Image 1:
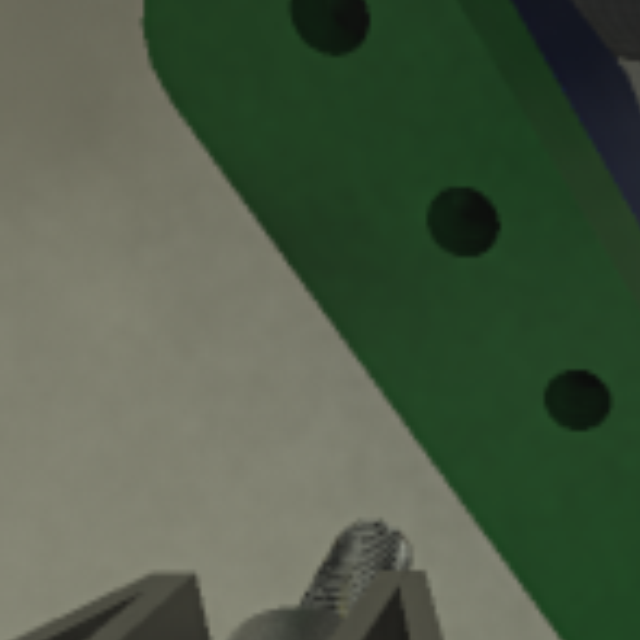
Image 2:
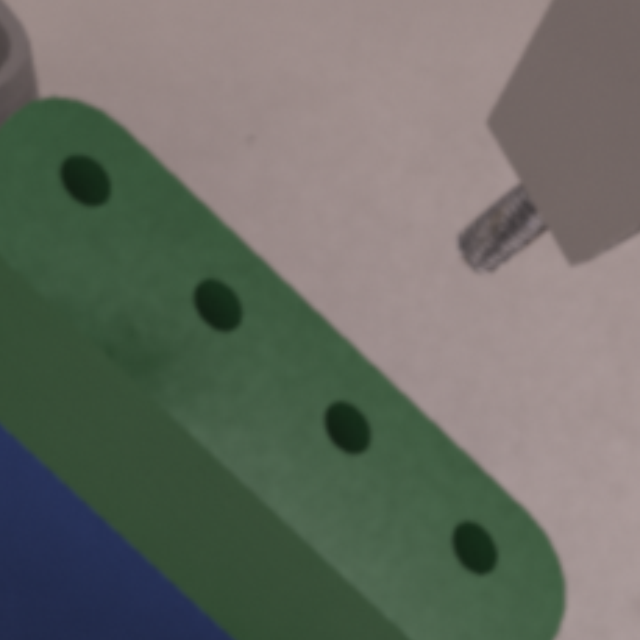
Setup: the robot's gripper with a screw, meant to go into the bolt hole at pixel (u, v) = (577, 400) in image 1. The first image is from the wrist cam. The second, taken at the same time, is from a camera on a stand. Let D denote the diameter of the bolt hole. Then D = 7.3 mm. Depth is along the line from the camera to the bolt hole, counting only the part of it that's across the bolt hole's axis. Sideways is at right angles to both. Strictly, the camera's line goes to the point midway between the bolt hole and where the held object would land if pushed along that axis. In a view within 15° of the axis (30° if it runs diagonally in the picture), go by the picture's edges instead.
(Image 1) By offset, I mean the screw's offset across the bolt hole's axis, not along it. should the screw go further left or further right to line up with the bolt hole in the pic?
further right

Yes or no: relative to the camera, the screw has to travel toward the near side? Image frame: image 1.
No

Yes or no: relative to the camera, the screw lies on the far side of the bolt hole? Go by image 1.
No
